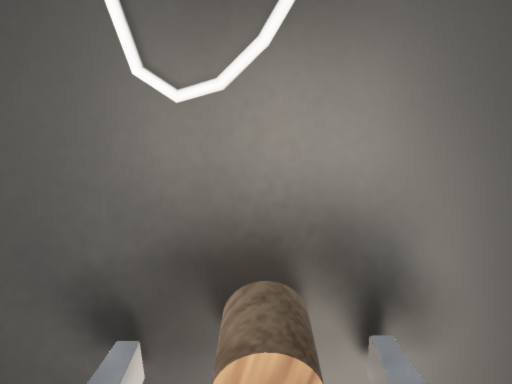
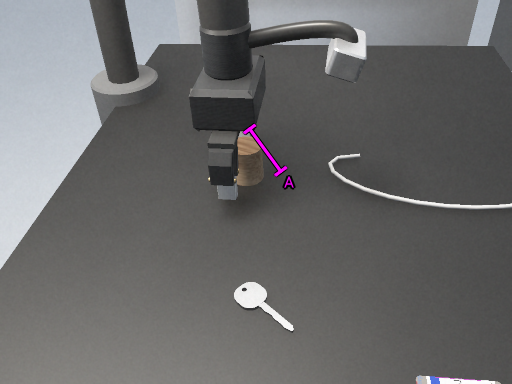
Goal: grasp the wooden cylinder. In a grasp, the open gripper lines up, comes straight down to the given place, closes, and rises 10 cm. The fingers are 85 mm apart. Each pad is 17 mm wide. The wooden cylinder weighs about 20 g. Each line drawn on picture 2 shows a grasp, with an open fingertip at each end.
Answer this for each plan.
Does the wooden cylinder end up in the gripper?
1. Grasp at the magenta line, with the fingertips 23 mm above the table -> No
